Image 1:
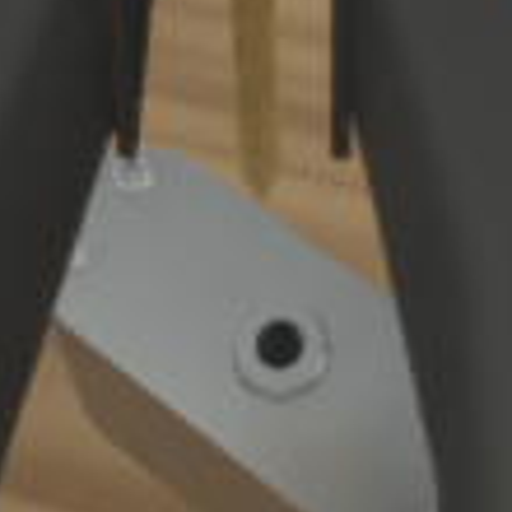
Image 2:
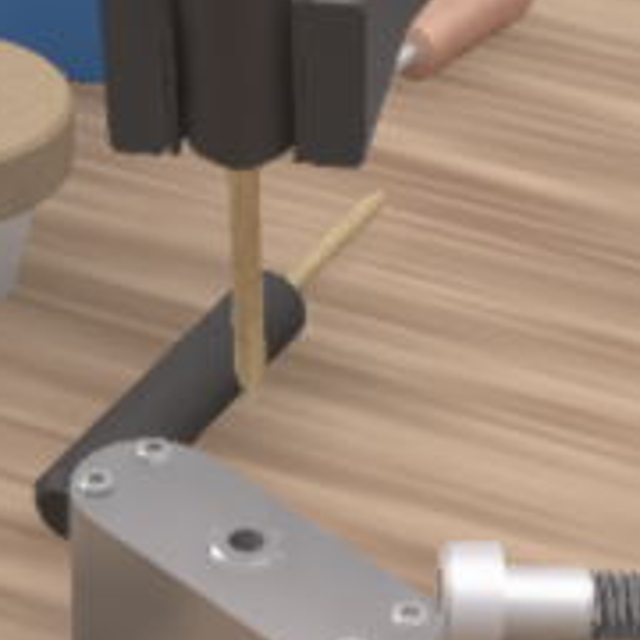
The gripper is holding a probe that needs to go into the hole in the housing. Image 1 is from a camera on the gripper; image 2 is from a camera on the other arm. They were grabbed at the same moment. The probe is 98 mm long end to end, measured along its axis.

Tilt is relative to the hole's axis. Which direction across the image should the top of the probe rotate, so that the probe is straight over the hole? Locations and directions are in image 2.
Right

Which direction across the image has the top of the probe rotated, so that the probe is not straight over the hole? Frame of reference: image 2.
Left

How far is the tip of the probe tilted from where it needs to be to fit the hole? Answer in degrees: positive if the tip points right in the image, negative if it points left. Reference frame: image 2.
+3°

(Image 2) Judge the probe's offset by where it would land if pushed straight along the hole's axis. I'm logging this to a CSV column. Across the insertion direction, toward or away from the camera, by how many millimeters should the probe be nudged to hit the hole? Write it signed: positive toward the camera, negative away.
-3

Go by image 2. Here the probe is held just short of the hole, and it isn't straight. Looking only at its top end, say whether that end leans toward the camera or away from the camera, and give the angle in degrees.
Toward the camera, 7°
